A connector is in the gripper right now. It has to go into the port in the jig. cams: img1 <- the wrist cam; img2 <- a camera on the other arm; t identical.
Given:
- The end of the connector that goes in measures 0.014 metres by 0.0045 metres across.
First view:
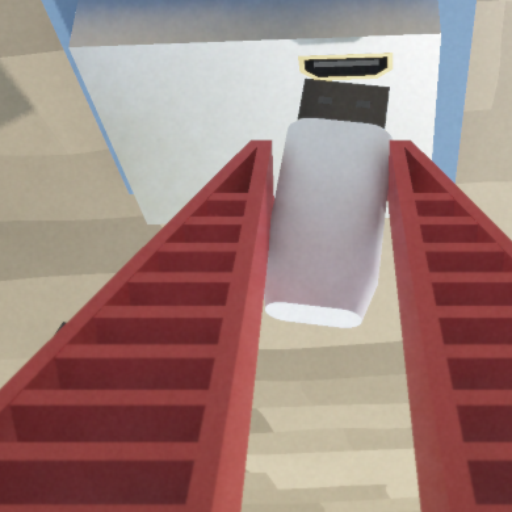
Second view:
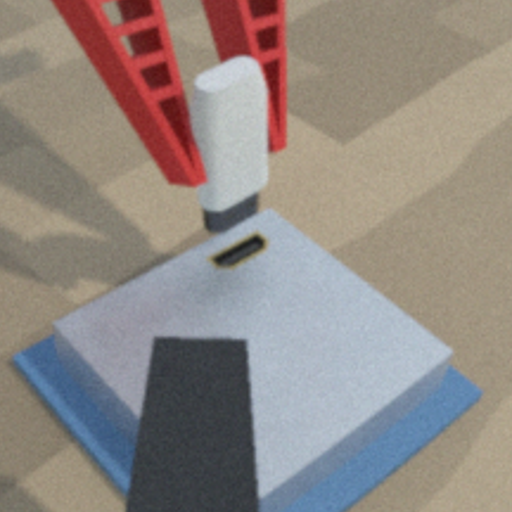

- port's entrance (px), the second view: (241, 251)
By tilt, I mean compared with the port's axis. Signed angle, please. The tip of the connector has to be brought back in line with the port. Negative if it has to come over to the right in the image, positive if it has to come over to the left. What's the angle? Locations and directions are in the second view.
5°
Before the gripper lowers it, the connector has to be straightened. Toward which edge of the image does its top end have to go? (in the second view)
Right
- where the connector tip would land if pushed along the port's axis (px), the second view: (232, 243)
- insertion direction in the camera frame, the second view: [-0.03, 0.73, 0.68]
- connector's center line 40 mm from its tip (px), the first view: (314, 310)
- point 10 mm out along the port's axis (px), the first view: (346, 113)
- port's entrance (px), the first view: (346, 67)
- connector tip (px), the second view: (234, 218)
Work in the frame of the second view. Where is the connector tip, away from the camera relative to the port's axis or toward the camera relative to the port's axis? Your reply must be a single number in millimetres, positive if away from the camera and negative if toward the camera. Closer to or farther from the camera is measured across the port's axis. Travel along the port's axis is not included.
2.5
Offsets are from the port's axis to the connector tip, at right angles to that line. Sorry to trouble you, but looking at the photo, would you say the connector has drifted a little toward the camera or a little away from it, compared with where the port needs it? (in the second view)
away
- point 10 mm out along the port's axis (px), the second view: (243, 219)
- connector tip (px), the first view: (347, 90)
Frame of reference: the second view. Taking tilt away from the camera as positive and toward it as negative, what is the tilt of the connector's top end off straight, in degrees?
-5°
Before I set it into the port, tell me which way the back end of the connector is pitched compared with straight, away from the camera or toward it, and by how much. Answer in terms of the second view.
Toward the camera by 5°
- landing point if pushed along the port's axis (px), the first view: (346, 54)
